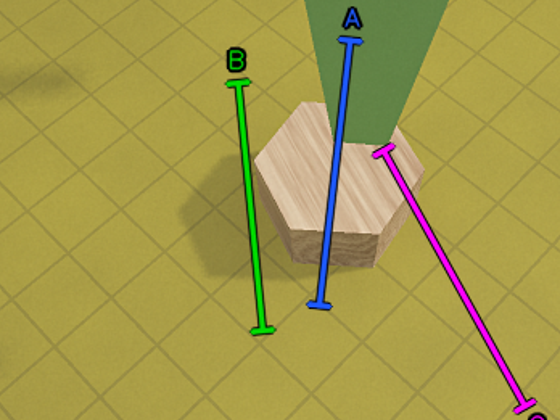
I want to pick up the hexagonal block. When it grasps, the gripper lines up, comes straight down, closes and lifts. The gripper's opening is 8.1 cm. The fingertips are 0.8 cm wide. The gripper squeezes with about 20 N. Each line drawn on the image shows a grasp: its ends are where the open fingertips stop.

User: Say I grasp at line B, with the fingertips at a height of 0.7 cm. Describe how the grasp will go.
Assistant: A finger catches its edge, and pushes it aside.
